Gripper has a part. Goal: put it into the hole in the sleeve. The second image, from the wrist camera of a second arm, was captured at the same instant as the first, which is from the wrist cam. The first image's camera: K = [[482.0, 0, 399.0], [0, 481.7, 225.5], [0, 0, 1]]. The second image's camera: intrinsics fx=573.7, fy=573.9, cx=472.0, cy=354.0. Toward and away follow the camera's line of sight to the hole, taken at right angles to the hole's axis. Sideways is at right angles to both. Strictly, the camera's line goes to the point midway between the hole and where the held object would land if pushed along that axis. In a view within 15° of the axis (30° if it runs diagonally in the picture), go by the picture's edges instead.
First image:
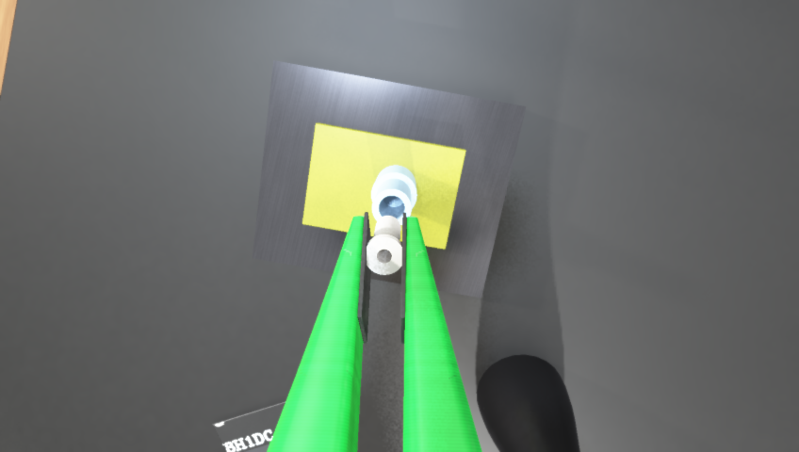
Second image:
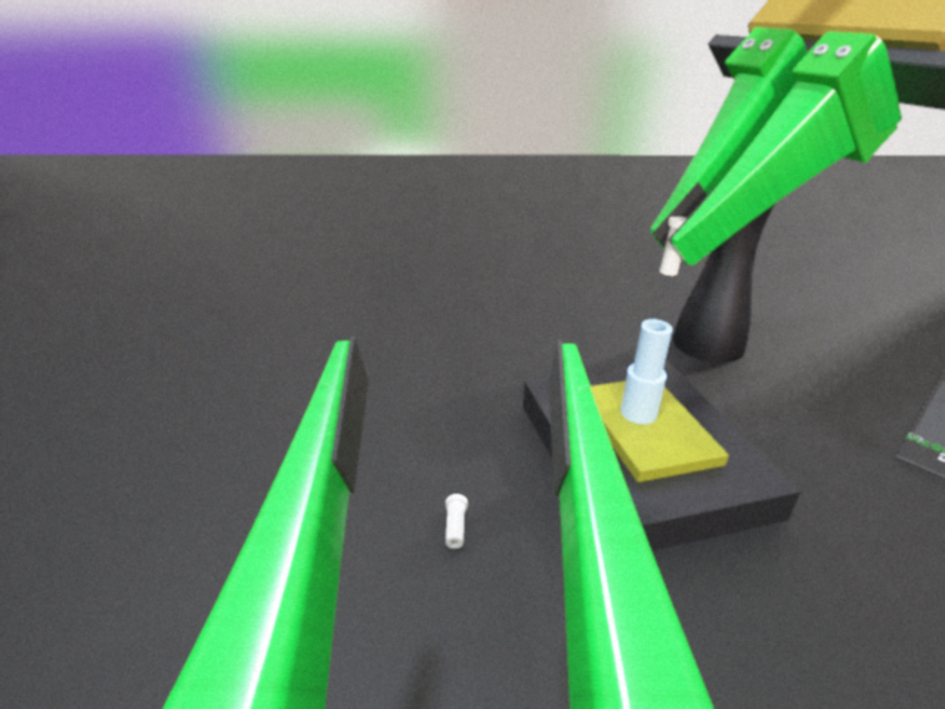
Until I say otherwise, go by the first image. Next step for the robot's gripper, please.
Tilt the part's rear end 3° up in the image, pivoting on its leading end. Then slide it straight in.
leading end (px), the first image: (388, 227)
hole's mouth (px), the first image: (391, 208)
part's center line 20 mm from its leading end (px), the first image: (384, 254)
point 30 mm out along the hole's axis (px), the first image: (387, 232)
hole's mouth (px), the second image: (656, 326)
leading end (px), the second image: (668, 271)
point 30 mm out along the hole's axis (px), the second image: (671, 260)
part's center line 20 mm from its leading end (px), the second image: (680, 222)
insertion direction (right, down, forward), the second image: [-0.02, 0.85, 0.53]
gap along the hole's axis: 25 mm
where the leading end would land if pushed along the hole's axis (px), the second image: (656, 326)
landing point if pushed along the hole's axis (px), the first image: (391, 208)
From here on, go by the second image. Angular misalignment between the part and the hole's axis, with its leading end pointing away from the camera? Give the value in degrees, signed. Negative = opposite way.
-2
